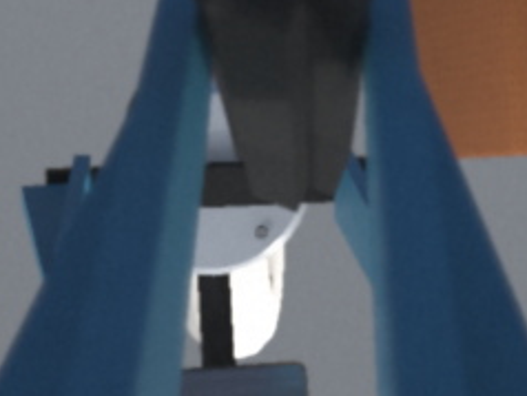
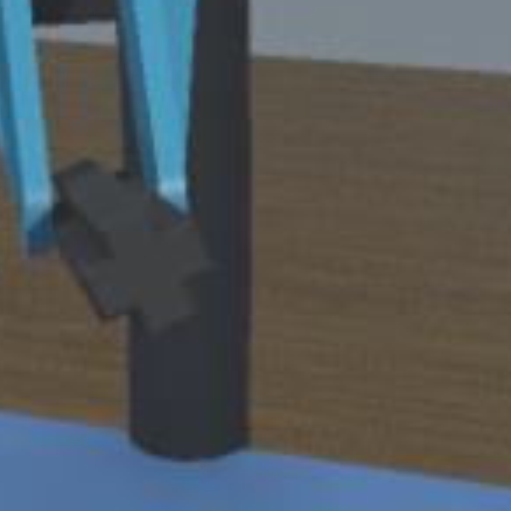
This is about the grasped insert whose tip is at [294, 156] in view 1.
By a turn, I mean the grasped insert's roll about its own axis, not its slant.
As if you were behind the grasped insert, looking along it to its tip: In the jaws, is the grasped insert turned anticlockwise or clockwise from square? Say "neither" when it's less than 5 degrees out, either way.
clockwise
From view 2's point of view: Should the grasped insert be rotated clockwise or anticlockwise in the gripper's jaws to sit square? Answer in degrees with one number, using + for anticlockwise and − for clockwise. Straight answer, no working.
-21
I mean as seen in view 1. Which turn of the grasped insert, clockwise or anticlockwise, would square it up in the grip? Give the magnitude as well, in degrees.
anticlockwise, 21 degrees
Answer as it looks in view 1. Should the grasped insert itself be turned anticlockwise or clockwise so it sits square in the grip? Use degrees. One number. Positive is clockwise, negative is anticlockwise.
-21
